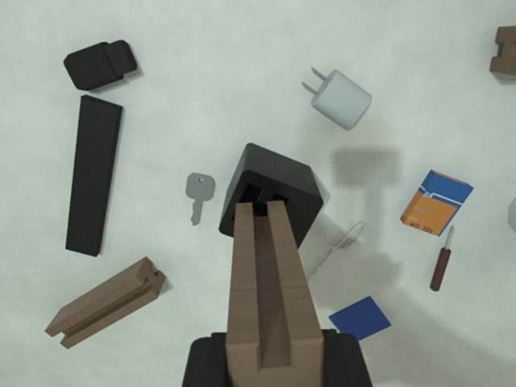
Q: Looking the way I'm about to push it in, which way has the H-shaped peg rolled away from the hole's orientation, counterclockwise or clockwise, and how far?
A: Counterclockwise, 25°.

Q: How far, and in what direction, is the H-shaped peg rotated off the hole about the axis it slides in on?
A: 25 degrees counterclockwise

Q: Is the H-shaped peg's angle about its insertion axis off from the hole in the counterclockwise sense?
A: Yes.

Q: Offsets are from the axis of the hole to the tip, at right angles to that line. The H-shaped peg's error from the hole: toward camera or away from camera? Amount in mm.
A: Away from camera, 1.9 mm.

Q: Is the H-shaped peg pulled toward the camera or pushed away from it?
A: pushed

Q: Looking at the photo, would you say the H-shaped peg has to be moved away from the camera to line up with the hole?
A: No

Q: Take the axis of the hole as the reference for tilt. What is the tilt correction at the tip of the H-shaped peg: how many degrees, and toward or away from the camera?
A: 6° toward the camera

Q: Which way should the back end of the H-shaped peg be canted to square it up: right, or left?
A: It should be canted left.

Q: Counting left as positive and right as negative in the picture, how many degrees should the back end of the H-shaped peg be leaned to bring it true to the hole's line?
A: 2°

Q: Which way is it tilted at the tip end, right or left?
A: left
